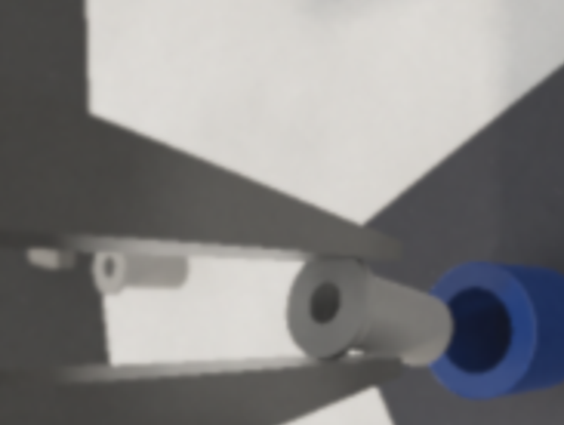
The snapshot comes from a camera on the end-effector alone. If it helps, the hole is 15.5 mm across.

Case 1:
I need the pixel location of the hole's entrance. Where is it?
[474, 330]
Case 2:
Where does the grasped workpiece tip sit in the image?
[421, 330]
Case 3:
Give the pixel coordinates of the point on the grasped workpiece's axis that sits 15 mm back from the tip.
[364, 314]
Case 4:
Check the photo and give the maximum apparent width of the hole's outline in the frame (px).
88
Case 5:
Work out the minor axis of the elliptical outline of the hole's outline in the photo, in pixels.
73
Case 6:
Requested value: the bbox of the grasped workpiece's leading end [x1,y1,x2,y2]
[393, 295, 451, 365]
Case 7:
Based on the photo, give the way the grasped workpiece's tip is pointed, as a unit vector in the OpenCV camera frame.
[0.60, 0.18, 0.78]
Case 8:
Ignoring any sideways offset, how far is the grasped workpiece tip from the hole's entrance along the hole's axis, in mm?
11.2 mm
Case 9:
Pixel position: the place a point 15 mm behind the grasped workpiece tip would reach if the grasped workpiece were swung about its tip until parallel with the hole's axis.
[363, 332]
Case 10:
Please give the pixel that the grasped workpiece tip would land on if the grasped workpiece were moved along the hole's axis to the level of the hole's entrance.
[459, 328]
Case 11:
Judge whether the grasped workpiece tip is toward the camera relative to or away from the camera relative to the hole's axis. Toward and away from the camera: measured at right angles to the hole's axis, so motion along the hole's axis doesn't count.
away
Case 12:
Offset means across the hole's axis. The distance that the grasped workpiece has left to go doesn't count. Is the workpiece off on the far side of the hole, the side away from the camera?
Yes
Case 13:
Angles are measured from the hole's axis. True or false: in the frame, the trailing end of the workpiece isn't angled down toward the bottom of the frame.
True
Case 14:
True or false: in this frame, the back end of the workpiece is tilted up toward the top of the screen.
True
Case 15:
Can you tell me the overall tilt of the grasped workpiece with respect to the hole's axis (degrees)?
11
